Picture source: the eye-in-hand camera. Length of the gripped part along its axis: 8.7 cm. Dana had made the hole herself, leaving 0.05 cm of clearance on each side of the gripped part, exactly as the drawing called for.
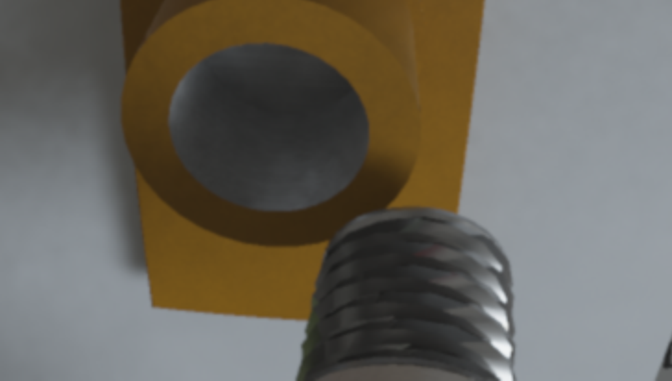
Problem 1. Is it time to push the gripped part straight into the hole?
No. Swing the gripped part's rear end 5° right and 4° towards the camera, pivoting on its leading end. Shift the gripped part 20.6 mm left and 14.9 mm towards the camera. Then push it straight in.

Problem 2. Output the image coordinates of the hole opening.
(268, 132)

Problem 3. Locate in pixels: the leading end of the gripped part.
(415, 270)

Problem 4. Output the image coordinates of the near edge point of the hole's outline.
(268, 43)

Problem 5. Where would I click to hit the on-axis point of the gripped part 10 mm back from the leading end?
(411, 327)

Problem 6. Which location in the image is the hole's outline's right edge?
(369, 138)

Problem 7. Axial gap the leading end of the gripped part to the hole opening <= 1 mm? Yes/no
No

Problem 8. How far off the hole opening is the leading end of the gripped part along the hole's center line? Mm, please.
9.3 mm

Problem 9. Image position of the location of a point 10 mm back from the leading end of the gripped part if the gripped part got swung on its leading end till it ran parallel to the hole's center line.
(418, 323)

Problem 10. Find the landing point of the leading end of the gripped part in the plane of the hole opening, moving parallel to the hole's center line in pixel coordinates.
(413, 227)
